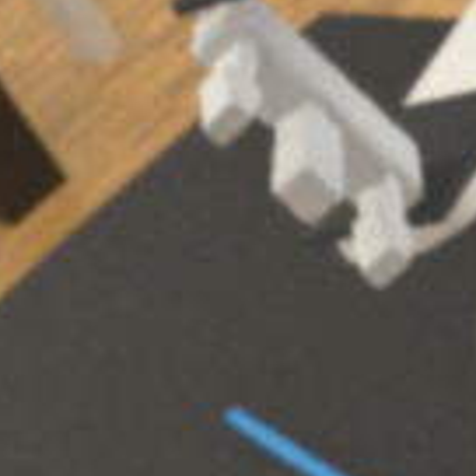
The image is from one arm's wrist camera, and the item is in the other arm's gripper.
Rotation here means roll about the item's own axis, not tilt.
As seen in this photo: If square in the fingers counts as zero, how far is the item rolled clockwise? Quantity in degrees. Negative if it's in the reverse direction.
-18

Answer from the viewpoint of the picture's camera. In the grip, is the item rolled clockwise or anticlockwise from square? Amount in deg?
Anticlockwise, 18 degrees
